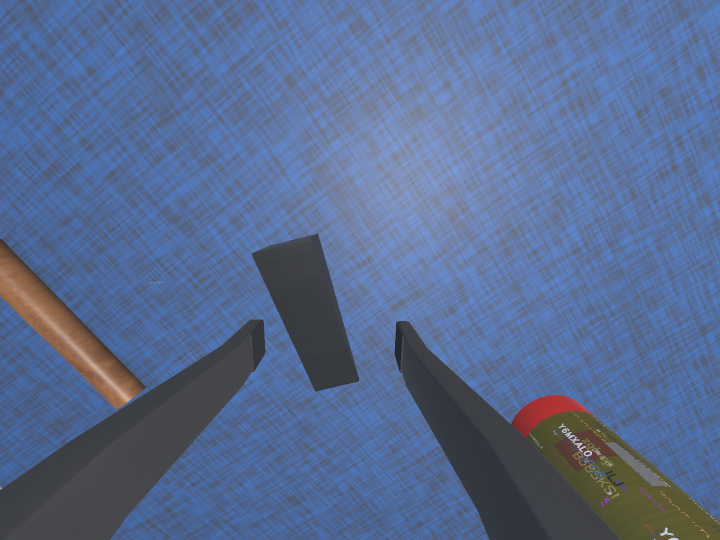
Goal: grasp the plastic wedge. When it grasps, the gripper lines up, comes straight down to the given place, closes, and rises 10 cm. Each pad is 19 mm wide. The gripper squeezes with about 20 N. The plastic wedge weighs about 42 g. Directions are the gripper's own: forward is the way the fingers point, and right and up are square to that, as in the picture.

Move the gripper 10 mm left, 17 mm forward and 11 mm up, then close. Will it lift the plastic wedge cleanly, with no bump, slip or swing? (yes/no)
yes

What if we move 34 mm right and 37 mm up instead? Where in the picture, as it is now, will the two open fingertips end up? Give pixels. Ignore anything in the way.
(331, 267) and (467, 270)

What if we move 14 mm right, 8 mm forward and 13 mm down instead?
(297, 351) and (417, 352)

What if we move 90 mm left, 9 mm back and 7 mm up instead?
(60, 329) and (208, 331)

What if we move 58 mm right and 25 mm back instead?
(383, 364) and (537, 365)
